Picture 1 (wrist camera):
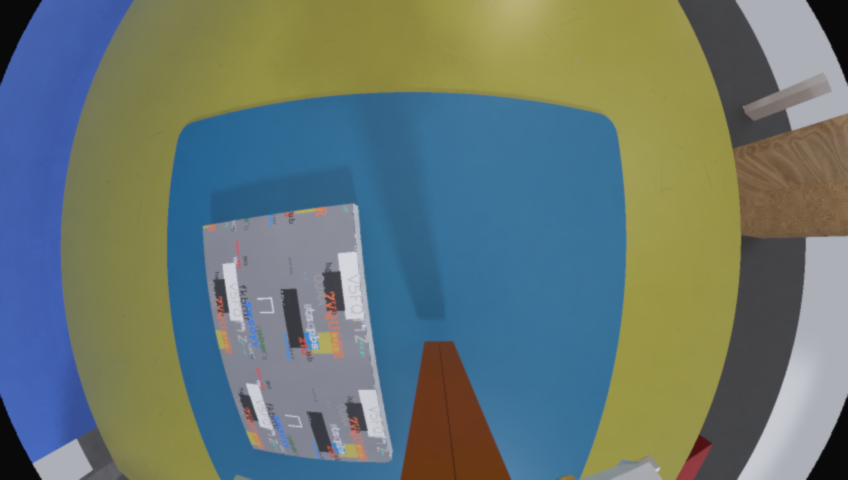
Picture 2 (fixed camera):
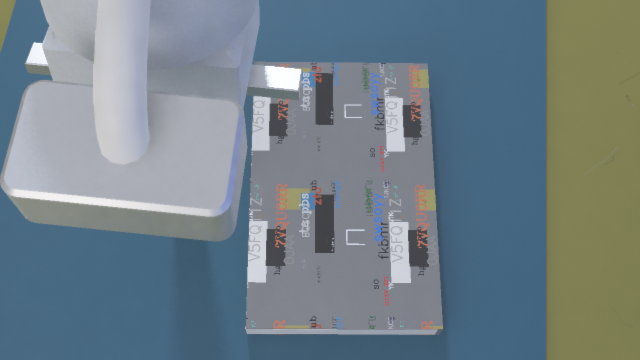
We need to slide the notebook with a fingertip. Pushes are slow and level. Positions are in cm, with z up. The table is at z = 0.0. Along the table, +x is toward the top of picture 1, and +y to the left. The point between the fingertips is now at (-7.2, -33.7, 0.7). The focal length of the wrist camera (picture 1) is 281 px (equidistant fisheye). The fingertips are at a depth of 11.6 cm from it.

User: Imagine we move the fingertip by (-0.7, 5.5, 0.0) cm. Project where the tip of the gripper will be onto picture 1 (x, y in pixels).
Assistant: (318, 354)

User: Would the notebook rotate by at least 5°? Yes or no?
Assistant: No
